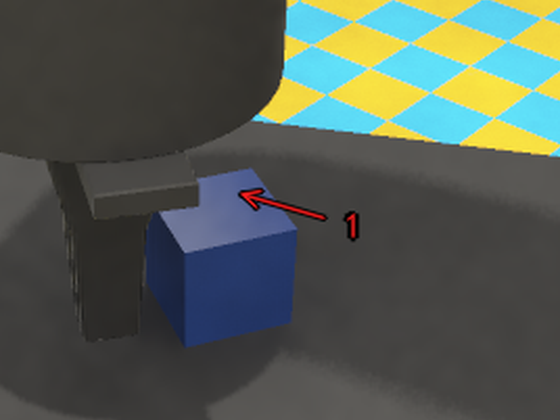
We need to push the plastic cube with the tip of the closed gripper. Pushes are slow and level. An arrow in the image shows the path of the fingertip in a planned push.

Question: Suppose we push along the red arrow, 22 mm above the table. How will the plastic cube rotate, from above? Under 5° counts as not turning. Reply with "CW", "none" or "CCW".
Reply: CCW
